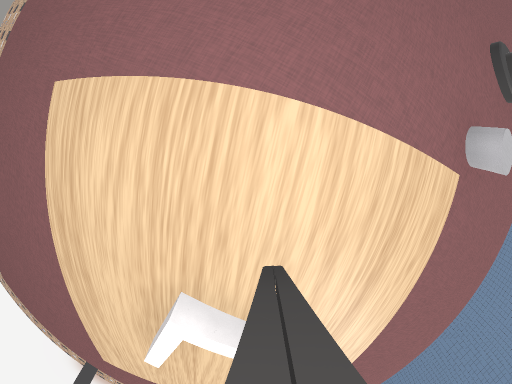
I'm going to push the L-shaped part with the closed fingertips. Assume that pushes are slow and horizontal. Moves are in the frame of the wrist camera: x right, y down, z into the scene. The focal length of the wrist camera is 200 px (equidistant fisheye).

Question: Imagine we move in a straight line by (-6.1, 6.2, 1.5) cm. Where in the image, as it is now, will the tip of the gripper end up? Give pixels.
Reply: (194, 325)

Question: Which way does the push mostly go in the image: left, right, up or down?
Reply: left

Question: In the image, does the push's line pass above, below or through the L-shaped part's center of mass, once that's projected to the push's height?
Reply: Above it

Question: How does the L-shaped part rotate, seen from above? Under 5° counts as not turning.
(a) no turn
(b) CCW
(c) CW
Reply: b
